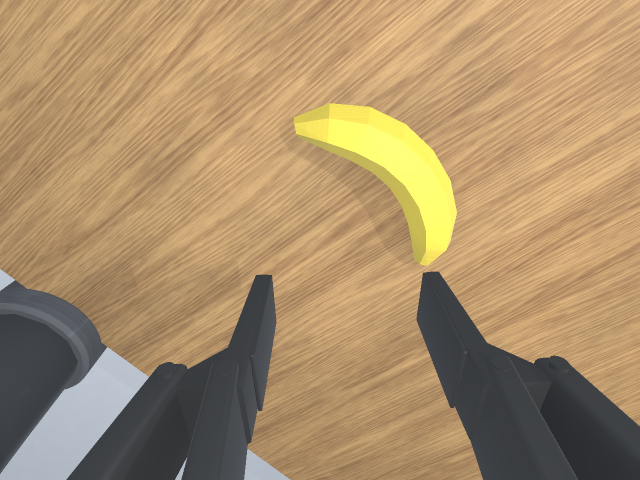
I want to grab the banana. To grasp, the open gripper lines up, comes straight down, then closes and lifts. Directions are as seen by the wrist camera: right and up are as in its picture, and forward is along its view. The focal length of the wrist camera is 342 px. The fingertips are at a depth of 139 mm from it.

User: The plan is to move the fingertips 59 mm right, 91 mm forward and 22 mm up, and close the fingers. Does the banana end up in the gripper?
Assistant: Yes

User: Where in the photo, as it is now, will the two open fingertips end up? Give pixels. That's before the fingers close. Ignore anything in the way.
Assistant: [379, 242] and [467, 241]
